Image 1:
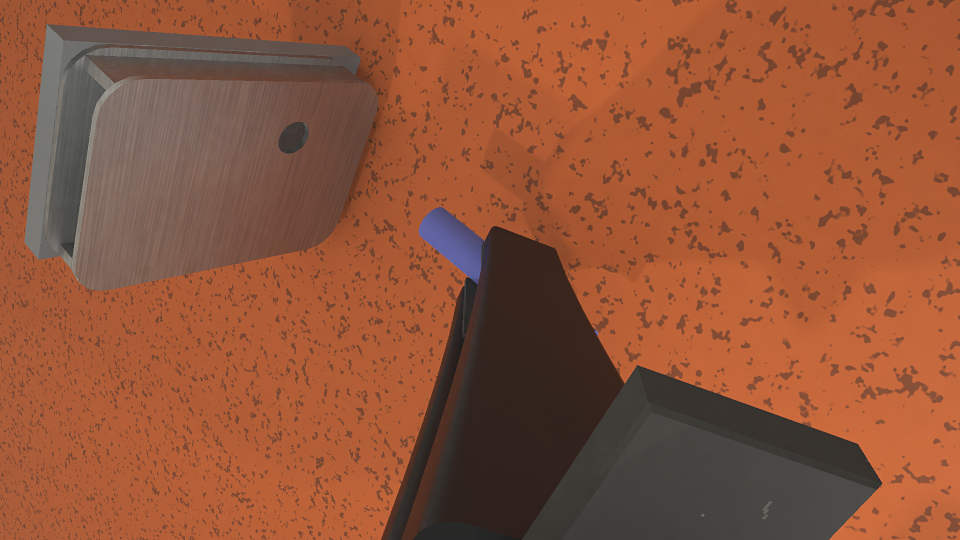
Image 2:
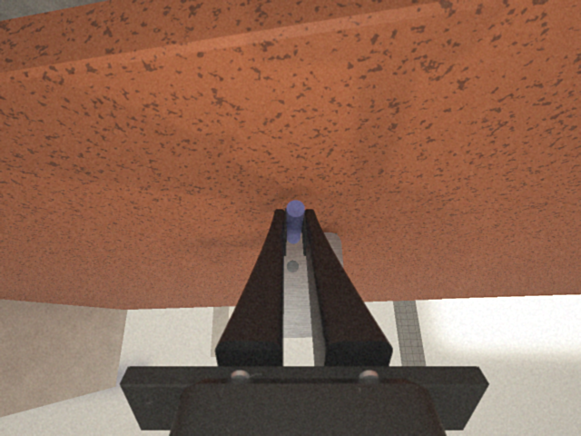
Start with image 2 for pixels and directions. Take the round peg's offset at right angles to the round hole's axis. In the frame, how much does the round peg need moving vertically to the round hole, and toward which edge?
11.1 mm, toward the bottom edge

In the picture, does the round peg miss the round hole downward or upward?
It misses upward in the picture.
